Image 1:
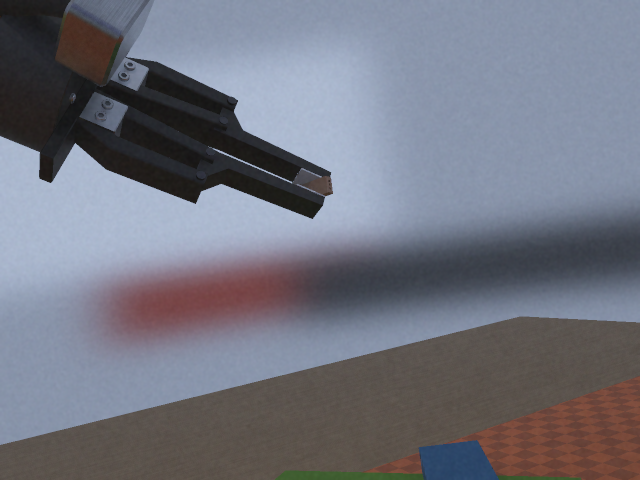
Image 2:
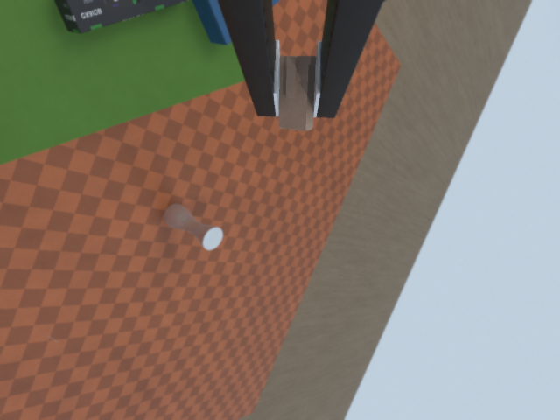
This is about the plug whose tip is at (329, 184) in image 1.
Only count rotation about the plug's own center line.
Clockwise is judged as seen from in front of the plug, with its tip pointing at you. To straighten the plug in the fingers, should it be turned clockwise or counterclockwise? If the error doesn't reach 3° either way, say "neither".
clockwise

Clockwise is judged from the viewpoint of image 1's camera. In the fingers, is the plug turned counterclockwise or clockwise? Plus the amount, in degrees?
counterclockwise, 29°
